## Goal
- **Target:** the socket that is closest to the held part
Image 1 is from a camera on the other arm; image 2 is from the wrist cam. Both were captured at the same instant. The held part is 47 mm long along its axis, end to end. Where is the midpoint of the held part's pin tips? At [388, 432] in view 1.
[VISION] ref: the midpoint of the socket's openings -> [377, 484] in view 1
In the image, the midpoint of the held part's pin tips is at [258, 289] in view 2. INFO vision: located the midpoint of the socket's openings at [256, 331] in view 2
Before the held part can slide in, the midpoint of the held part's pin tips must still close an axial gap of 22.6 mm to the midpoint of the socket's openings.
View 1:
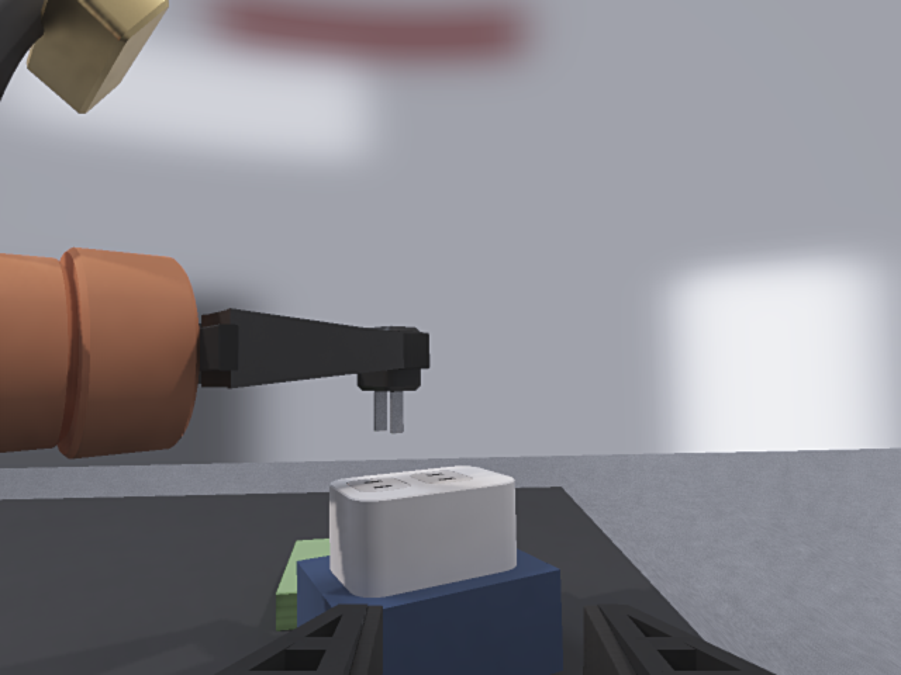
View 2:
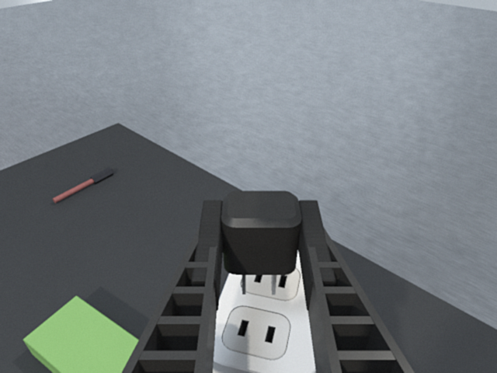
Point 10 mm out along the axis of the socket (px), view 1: [377, 461]
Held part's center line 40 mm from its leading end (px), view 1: [388, 344]
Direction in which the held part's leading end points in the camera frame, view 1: [0.01, 1.00, -0.06]
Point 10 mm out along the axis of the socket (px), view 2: [256, 318]
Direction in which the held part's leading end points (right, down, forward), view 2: [0.00, 0.81, 0.59]
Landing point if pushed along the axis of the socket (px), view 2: [257, 319]
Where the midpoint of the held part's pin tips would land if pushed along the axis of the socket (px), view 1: [389, 482]

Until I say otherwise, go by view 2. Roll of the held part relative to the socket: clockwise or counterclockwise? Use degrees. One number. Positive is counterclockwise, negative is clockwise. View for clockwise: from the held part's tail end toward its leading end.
15

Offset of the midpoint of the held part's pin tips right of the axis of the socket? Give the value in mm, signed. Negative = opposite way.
0.4

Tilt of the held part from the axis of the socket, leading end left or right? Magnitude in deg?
0°

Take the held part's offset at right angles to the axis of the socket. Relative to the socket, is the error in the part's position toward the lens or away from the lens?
Away from the lens

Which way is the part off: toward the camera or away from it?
Away from the camera, 5.9 mm.
